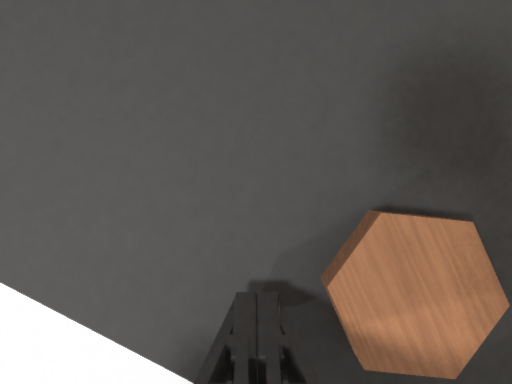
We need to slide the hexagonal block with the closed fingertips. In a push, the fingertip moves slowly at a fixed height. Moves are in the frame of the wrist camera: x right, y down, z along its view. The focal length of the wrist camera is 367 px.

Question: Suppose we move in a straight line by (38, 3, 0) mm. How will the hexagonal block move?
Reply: It slides, and turns counterclockwise by about 10° (seen from above).

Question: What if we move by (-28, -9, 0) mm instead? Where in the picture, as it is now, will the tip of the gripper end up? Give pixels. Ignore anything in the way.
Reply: (173, 279)
